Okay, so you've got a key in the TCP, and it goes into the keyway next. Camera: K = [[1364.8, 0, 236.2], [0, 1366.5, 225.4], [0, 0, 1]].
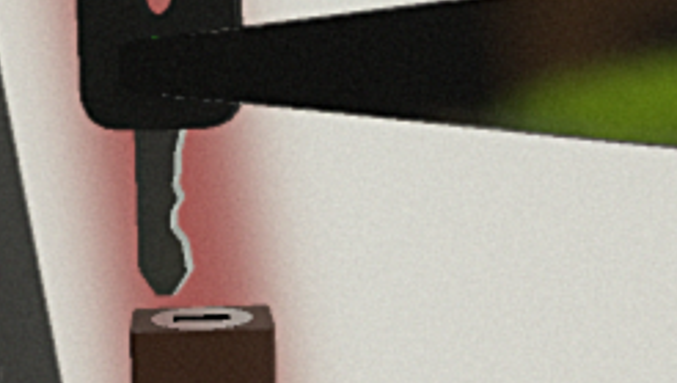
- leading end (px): (167, 294)
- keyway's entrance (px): (201, 318)
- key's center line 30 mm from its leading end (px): (159, 41)
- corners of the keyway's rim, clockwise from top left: (173, 316), (229, 314), (230, 320), (173, 322)
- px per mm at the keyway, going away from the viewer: 1.8
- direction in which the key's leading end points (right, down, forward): [0.02, 0.99, 0.14]
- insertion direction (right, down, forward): [0.02, 0.99, 0.15]
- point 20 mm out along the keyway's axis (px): (197, 152)
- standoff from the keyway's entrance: 3.0 mm
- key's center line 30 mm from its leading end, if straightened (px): (159, 41)
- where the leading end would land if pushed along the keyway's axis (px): (168, 319)

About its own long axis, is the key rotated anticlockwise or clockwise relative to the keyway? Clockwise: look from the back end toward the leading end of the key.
clockwise

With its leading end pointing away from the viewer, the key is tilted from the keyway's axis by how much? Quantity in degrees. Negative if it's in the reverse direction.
-1

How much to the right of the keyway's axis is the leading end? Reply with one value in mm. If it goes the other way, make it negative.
-4.0

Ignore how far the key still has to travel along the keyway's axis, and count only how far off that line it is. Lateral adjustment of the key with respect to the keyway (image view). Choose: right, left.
Right
